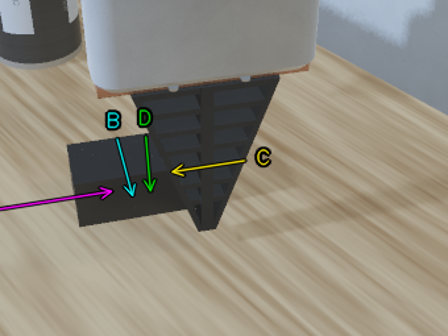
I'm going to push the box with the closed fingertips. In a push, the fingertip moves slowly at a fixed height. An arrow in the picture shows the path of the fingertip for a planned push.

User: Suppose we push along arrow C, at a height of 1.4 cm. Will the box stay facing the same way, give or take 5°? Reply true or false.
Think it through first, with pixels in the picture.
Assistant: The push goes from [244, 160] to [172, 171].
In the picture, it goes mostly left.
The center of mass is at [138, 175].
The push's line passes through the center of mass.
Pushing left, through the center of mass, slides it with almost no turn.
Answer: true
